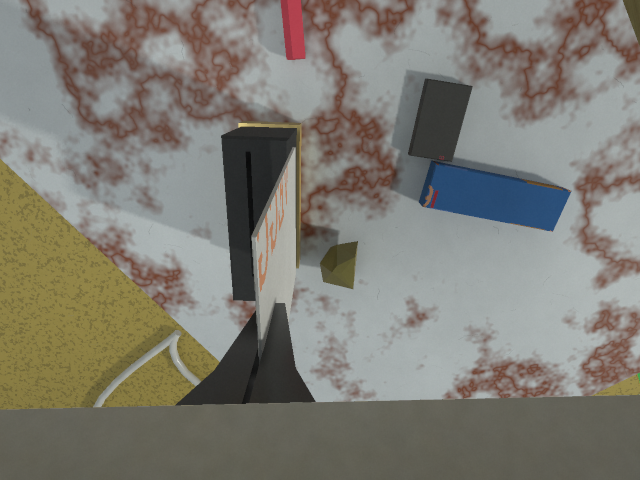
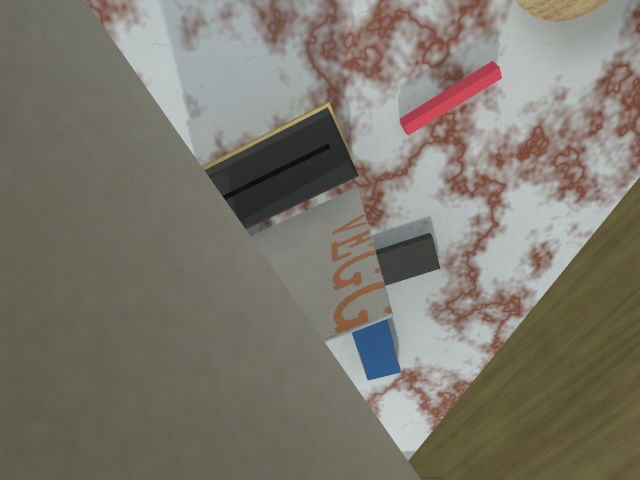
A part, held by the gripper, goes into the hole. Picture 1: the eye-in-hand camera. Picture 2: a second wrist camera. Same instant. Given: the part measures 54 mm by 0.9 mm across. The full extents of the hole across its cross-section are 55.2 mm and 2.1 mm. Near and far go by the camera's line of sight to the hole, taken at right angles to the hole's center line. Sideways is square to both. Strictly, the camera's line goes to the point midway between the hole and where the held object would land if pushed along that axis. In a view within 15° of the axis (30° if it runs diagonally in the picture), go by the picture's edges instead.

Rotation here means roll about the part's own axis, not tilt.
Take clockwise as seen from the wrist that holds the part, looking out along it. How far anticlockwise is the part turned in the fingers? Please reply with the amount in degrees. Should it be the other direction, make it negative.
-3
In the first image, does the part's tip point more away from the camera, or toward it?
Away
